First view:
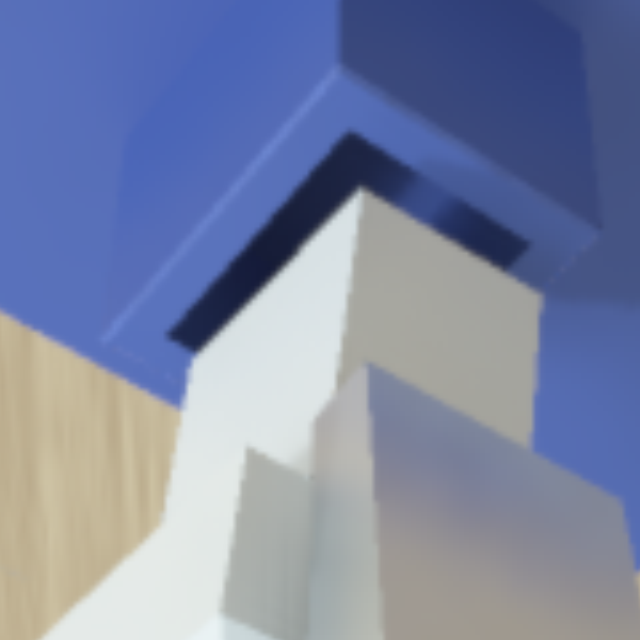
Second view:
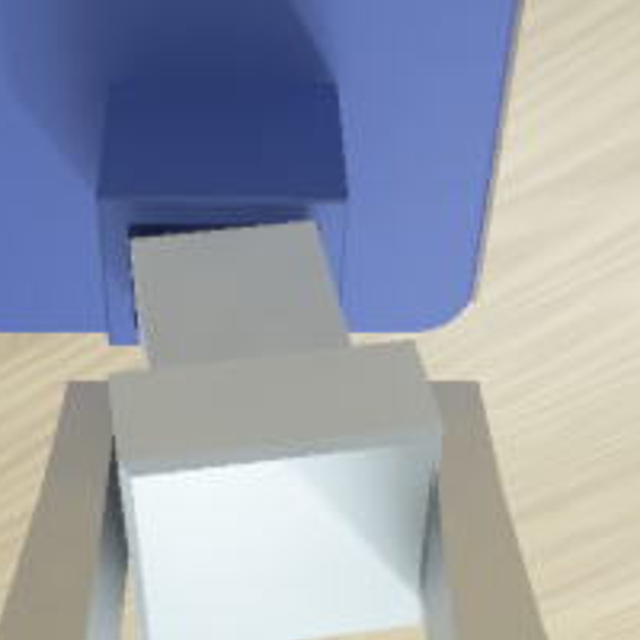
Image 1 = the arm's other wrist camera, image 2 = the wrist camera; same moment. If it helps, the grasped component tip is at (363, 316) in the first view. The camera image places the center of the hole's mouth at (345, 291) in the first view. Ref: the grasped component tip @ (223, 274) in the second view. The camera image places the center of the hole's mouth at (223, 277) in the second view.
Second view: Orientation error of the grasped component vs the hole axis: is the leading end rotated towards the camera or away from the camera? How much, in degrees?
0°

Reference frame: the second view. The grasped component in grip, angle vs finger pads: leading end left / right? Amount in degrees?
10° left

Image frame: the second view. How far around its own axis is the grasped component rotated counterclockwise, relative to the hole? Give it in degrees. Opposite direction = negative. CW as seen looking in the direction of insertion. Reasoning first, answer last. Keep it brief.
Across its leading end, its midline runs from (144, 282) to (301, 265)
Matched to the hole, that would run from (144, 280) to (301, 267)
So it's rolled about 1° counterclockwise
Answer: 1

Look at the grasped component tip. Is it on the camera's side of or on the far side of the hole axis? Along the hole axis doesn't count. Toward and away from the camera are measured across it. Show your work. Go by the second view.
The second view: leading end at (223, 274), hole at (223, 277)
The first view: leading end at (363, 316), hole at (345, 291)
Let g be the gap along the axis, d the offset away from the second view's camera, and s the offset to the right in the second view
s ≈ 0.0 mm
In the second view it looks -0.3 mm out along the axis: 0.62 g + 0.78 d = -0.3
In the first view it looks 1.6 mm out along the axis: 0.62 g - 0.47 d + 0.63 s = 1.6
Solving: g = 1.4 mm, d = -1.5 mm
Answer: Camera's side

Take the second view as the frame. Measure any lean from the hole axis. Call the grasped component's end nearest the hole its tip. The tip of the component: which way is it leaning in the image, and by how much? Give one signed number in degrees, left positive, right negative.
8°

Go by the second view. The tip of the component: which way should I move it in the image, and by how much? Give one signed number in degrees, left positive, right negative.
-8°
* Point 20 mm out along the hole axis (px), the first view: (341, 497)
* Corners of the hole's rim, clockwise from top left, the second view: (127, 223), (318, 224), (312, 327), (134, 327)
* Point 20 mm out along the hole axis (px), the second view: (222, 398)
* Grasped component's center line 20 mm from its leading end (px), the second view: (249, 396)
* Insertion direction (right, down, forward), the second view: [-0.03, -0.71, 0.70]
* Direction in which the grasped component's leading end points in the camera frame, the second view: [-0.17, -0.71, 0.68]
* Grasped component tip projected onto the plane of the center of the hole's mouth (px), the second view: (223, 266)
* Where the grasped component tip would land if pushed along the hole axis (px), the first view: (363, 302)

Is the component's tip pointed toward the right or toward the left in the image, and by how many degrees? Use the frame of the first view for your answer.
Toward the right, 5°

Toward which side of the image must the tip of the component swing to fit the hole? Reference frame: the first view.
Left
